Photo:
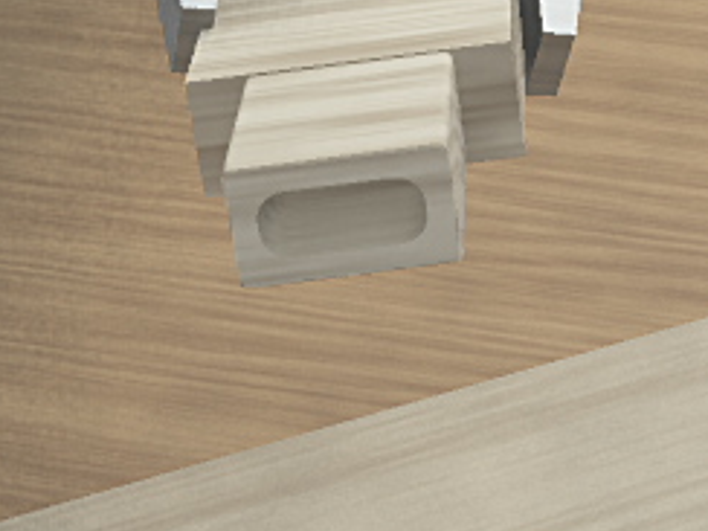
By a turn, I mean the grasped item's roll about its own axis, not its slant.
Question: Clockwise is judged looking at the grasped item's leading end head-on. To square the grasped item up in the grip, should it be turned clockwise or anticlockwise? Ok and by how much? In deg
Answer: Clockwise, 16 degrees
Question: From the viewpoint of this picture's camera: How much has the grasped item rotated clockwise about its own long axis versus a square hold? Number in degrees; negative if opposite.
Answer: -16
